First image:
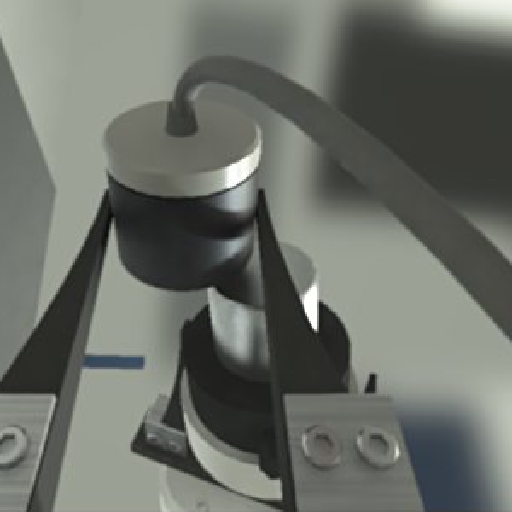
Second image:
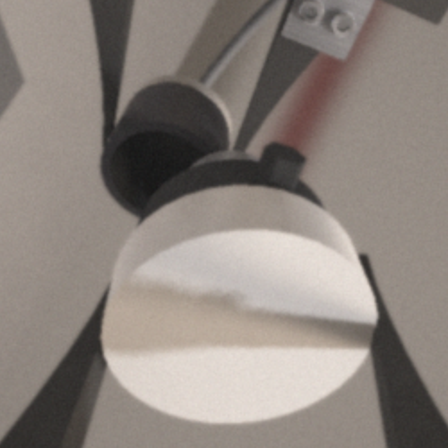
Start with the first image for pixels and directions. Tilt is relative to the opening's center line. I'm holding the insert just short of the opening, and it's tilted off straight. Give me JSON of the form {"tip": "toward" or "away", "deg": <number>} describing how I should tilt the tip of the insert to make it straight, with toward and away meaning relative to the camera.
{"tip": "toward", "deg": 6}
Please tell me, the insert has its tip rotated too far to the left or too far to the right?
Too far to the left.
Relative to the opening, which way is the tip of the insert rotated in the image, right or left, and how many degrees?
Left, 6 degrees
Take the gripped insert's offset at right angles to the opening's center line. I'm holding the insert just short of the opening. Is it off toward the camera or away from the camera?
It's off toward the camera.
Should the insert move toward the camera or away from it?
away
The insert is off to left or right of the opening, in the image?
Right
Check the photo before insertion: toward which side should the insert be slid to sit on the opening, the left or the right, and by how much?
The left, 20.0 mm
